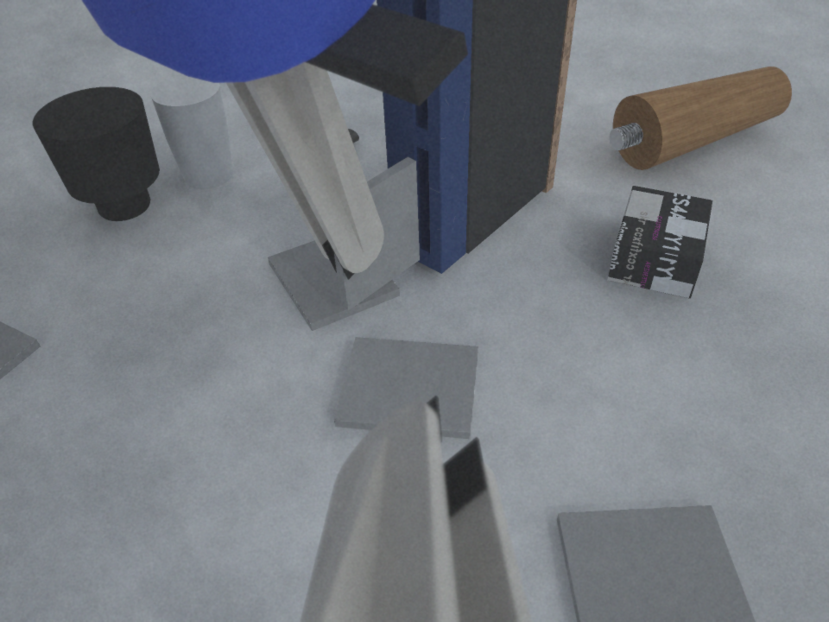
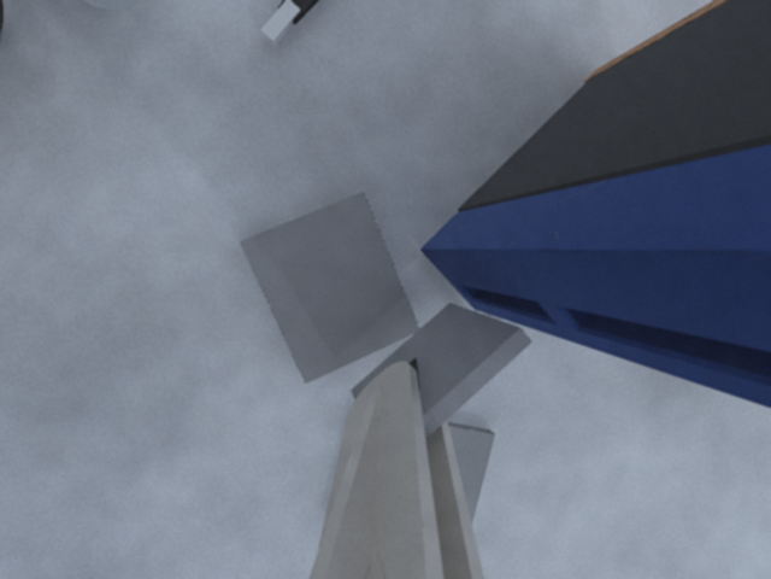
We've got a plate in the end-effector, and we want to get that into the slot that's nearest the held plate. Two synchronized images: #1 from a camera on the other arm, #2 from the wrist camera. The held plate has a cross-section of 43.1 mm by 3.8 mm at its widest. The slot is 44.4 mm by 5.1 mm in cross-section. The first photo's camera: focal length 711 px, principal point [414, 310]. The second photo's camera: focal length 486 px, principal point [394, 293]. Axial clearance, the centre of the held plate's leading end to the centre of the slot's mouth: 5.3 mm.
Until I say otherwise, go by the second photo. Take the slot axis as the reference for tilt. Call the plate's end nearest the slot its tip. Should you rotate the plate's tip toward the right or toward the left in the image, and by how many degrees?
Toward the left, 4°

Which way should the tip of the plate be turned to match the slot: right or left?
Left

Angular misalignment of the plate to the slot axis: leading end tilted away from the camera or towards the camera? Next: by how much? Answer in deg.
1 deg away

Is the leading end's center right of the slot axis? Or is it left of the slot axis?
Right

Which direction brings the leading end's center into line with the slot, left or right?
Left

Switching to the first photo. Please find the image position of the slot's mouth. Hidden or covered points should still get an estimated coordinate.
[422, 203]

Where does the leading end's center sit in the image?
[414, 211]

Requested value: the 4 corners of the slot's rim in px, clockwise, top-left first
[415, 147], [427, 152], [429, 254], [418, 248]

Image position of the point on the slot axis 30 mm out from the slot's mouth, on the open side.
[366, 245]

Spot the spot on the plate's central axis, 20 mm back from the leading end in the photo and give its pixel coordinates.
[373, 237]

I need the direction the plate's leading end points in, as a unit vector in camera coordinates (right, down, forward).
[0.69, -0.53, 0.50]

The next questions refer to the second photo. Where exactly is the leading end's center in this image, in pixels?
[483, 318]

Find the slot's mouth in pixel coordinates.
[497, 300]

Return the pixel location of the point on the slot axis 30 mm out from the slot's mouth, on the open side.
[408, 392]

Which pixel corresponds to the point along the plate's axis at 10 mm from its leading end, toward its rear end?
[452, 346]

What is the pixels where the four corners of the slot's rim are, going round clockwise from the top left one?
[458, 286], [537, 303], [553, 322], [470, 298]

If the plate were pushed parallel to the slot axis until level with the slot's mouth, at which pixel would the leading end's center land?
[499, 302]

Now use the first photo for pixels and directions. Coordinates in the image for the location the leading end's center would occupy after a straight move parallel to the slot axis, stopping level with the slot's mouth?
[423, 204]

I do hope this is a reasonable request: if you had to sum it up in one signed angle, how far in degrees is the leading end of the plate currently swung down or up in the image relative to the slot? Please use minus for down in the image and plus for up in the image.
-3°

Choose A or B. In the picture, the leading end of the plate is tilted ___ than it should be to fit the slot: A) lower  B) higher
A
